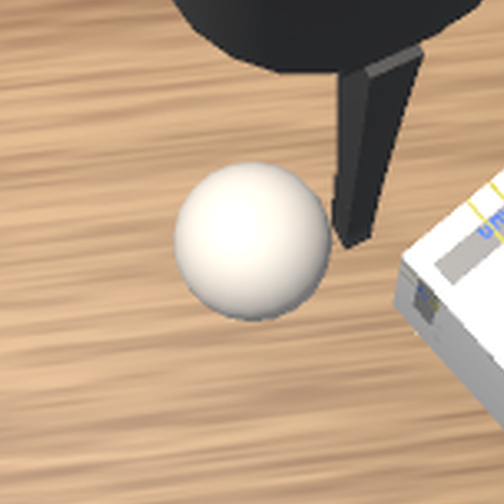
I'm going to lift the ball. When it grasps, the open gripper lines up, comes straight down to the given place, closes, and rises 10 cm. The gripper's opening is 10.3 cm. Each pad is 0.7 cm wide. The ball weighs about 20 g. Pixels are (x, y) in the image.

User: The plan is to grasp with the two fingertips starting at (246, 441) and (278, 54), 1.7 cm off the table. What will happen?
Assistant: It's held firmly, and lifts cleanly.
